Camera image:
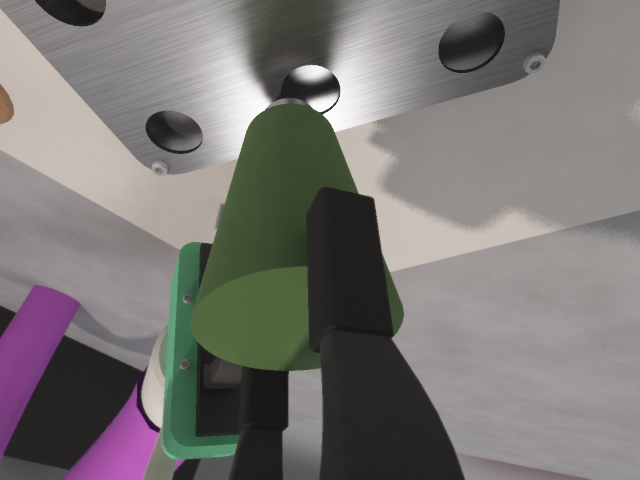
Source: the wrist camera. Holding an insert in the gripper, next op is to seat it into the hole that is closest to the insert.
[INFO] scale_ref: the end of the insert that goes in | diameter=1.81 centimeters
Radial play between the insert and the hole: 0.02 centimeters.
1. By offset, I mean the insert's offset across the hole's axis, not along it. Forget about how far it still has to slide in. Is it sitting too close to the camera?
No
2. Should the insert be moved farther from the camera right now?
No
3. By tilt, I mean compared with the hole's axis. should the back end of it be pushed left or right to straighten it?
left
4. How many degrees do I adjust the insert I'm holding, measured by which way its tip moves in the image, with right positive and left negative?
2°
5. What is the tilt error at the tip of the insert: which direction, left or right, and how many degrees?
Left, 2°
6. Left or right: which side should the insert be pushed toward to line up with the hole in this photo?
right
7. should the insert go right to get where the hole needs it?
yes
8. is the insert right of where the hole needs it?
no
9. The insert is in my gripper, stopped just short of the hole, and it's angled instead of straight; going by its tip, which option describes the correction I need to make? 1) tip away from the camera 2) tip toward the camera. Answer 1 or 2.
2
